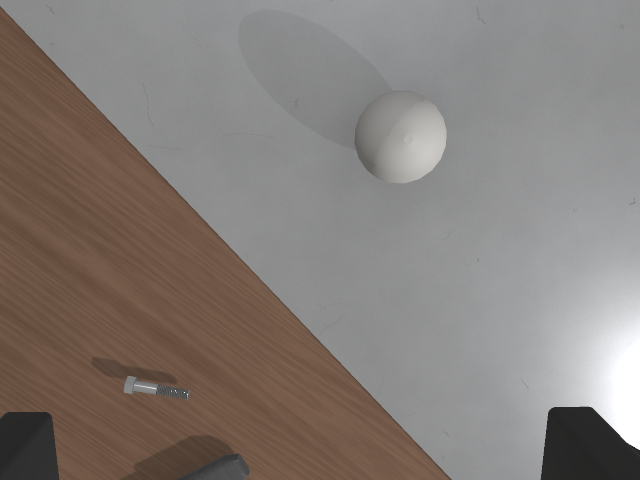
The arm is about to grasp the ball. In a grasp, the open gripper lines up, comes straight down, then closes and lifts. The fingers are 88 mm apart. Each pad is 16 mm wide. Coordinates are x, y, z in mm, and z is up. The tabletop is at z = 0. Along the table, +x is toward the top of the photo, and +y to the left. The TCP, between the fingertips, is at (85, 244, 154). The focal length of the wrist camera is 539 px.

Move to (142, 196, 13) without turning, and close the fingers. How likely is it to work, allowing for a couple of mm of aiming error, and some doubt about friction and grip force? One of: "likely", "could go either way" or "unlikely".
likely

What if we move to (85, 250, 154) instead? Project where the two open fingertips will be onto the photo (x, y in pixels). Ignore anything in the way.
(20, 458) and (506, 452)

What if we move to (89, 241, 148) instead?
(81, 419) and (543, 414)
